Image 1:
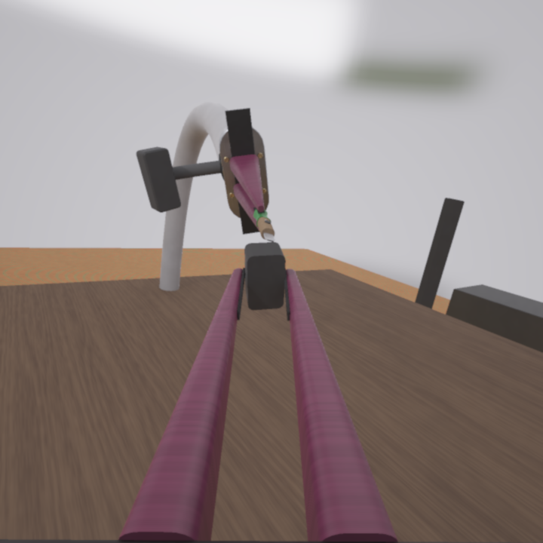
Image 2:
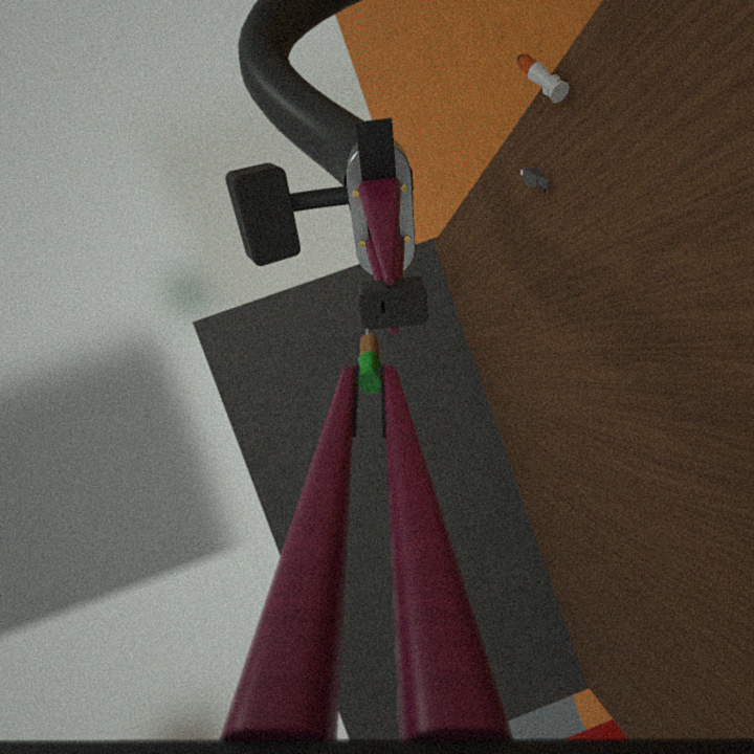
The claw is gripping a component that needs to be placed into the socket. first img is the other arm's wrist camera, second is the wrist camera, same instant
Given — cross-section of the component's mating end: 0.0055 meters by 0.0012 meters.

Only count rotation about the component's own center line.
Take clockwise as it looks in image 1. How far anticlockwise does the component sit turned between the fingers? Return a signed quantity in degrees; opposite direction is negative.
-25.3
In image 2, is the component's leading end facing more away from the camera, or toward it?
away
